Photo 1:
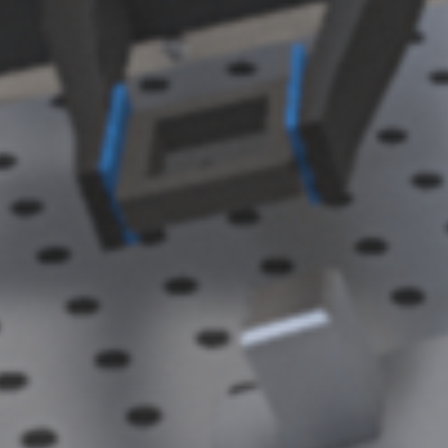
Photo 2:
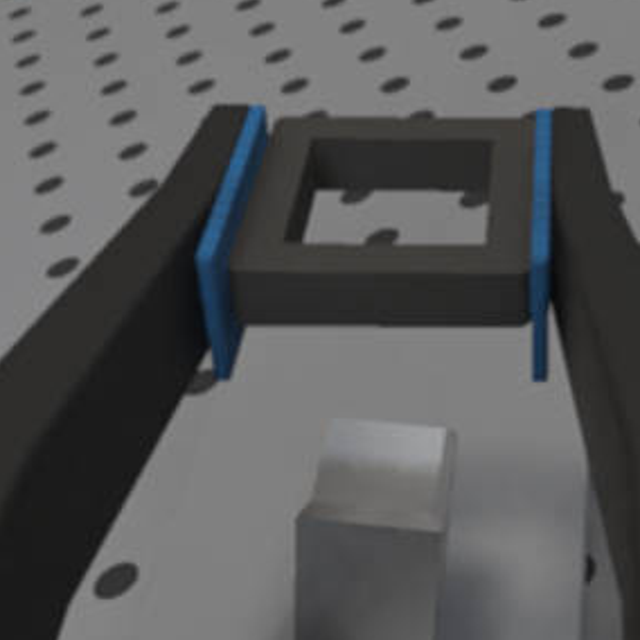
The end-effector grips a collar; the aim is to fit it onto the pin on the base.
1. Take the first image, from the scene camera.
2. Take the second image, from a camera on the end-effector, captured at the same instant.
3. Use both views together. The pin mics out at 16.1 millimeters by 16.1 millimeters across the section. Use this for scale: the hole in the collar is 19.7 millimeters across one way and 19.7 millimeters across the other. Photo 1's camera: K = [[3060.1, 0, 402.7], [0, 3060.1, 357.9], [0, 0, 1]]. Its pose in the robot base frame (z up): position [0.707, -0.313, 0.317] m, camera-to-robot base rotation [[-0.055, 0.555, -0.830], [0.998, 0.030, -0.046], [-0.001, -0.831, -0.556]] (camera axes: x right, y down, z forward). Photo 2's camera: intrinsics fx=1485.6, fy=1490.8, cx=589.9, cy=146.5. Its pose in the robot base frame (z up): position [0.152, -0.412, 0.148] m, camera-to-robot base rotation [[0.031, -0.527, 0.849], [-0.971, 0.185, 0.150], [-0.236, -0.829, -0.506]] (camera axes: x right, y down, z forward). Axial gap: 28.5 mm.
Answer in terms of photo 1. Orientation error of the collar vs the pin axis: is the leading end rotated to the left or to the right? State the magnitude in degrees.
left, 5°
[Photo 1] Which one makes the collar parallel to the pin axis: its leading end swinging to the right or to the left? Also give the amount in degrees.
right, 5°
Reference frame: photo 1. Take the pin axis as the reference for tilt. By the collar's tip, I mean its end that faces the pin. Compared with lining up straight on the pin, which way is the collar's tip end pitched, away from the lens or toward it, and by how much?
Away from the lens, 2°
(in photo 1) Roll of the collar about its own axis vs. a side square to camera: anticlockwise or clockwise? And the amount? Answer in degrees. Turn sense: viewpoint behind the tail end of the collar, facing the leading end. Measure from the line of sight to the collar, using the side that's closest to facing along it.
clockwise, 13°
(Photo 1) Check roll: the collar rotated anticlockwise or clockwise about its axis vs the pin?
anticlockwise
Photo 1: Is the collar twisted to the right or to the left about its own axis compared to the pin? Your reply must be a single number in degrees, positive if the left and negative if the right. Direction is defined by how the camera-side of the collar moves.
-2
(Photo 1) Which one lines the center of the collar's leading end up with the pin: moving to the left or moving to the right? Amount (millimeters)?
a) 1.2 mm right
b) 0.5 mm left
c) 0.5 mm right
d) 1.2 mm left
a
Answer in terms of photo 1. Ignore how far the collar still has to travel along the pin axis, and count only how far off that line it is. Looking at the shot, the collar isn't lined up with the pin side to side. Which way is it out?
Left
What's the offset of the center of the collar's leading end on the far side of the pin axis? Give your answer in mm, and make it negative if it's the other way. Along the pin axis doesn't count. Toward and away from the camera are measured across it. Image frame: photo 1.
-3.2
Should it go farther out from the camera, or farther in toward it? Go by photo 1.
Farther out from the camera, 3.2 mm.
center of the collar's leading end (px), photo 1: [220, 171]
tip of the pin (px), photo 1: [286, 299]
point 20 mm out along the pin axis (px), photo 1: [242, 203]
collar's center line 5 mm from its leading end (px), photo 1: [211, 145]
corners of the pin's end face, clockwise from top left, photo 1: [253, 289], [326, 268], [320, 311], [245, 332]
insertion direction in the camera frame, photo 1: [0.35, 0.79, 0.51]
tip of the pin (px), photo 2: [380, 463]
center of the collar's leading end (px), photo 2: [397, 242]
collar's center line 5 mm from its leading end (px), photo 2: [394, 203]
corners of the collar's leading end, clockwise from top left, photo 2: [281, 167], [537, 169], [532, 330], [232, 328]
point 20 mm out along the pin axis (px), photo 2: [387, 325]
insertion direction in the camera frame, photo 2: [-0.11, 0.84, 0.53]
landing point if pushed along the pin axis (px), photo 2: [385, 442]
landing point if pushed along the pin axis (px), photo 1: [284, 311]
